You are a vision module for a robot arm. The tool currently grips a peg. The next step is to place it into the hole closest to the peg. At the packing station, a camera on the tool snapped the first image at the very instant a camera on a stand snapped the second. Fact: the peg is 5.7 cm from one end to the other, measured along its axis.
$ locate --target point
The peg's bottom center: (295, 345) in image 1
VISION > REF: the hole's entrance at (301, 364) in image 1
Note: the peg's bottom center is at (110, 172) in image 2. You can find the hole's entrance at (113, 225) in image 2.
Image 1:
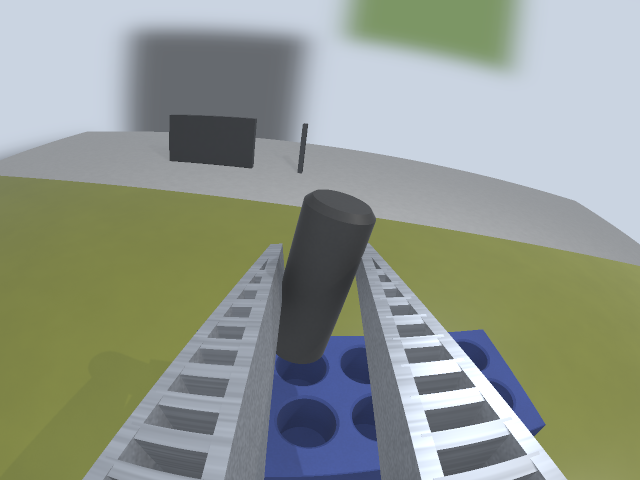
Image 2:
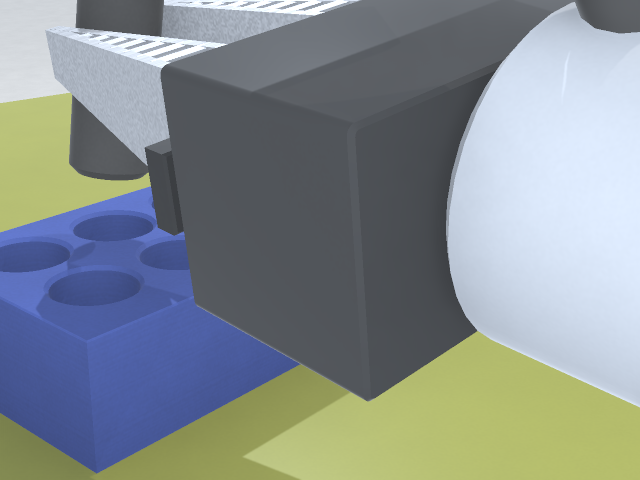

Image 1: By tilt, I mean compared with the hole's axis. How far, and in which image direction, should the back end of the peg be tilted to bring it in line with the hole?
8° to the left

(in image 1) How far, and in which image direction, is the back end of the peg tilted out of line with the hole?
8° to the right

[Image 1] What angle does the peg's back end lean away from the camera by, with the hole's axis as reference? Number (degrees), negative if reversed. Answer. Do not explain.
+1

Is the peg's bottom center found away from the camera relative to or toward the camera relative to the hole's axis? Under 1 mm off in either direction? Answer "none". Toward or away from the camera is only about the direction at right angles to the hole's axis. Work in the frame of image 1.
toward

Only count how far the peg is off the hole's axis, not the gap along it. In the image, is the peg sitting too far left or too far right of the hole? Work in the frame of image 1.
Left
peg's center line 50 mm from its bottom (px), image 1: (335, 223)
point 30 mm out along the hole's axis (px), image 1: (308, 310)
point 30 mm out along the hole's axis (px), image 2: (106, 118)
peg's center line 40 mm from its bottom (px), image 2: (119, 16)
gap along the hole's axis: 17.2 mm
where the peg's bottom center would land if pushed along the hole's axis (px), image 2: (114, 234)
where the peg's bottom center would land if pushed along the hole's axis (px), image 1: (292, 374)
